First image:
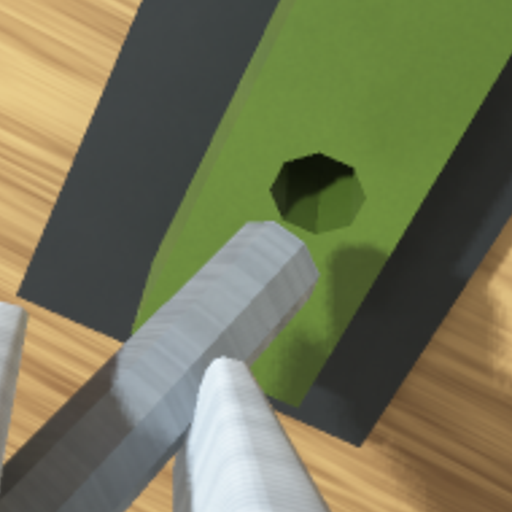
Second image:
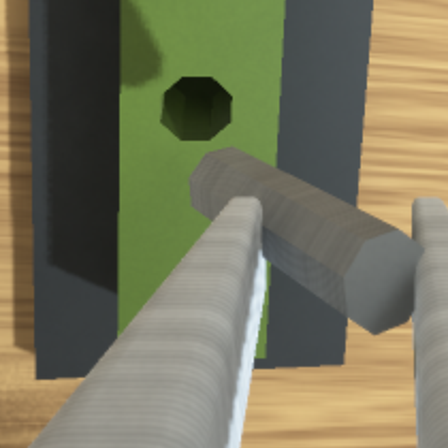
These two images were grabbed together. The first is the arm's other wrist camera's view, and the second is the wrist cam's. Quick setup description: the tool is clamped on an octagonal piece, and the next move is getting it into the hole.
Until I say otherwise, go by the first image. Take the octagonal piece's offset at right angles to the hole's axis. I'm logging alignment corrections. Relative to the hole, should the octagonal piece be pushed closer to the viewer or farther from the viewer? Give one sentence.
It should be pushed farther from the viewer.
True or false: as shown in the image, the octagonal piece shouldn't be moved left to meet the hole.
True
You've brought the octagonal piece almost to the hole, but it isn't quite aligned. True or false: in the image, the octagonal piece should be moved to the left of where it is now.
False
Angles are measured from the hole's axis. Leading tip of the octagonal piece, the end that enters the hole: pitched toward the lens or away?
Toward the lens
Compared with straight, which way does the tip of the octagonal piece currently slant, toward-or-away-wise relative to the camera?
Toward the camera
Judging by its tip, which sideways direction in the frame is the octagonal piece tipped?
Right
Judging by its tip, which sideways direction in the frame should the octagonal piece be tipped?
Left
